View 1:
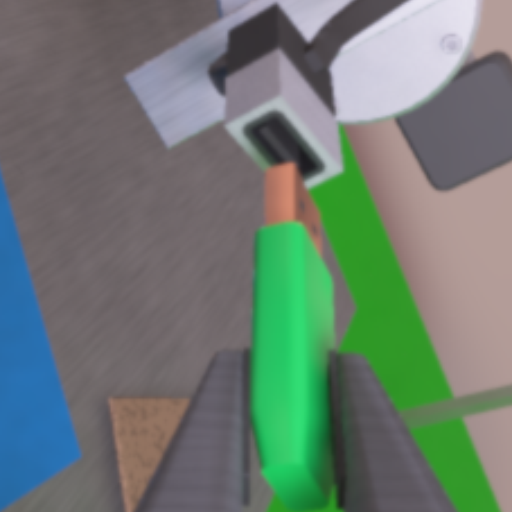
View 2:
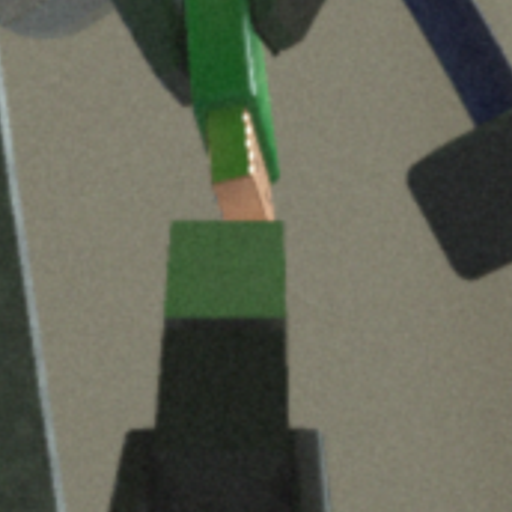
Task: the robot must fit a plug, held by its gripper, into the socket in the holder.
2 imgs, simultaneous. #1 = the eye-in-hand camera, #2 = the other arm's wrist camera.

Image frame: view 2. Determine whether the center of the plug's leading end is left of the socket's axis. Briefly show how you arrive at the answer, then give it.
Leading end at [245, 221], socket at [228, 292]
Gap along the axis ≈ 11.6 mm
Pushed straight in, it lands at [244, 297]
Its miss has a component of 16.1 px right
Scale that way ≈ 10.29 px/mm
Offset = 16.1 / 10.29 = 1.6 mm
Answer: no
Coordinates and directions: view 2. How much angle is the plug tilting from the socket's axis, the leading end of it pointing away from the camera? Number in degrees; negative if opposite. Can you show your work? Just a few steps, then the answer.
Leading end at [245, 221]
30 mm back along its center line: [227, 50]
If it were straight, that would be at [246, 64]
The difference has a component of 14.4 px towards the camera
At about 6.92 px/mm, that's 14.4 / 6.92 = 2.1 mm
Its rear end leans asin(2.1 / 30) = 4° that way, so its leading end points away from the camera
Answer: +4
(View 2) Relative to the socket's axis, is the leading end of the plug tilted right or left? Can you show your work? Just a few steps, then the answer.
Leading end at [245, 221]
30 mm back along its center line: [227, 50]
If it were straight, that would be at [246, 64]
The difference has a component of 19.8 px left
At about 8.23 px/mm, that's 19.8 / 8.23 = 2.4 mm
Its rear end leans asin(2.4 / 30) = 5° that way, so its leading end points right
Answer: right
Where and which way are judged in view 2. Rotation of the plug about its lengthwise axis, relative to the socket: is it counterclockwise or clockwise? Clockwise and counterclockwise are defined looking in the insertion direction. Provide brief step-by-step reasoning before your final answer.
Across its leading end, its midline runs from [224, 226] to [266, 216]
Matched to the socket, that would run from [223, 222] to [266, 220]
So it's rolled about 13° clockwise
Answer: clockwise
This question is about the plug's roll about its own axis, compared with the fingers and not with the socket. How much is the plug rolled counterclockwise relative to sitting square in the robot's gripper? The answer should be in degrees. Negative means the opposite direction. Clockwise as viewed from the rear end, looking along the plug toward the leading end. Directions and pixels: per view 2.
+21
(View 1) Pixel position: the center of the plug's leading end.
[293, 191]
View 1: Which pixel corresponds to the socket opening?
[284, 148]
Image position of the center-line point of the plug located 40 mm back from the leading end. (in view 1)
[295, 444]
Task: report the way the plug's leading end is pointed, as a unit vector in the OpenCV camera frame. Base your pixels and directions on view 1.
[0.08, -0.62, 0.78]
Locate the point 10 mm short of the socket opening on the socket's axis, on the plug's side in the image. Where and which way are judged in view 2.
[230, 226]
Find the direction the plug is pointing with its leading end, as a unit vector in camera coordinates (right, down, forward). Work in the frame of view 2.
[0.08, 0.60, -0.79]
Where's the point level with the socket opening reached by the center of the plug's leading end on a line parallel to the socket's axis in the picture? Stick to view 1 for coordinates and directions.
[290, 142]
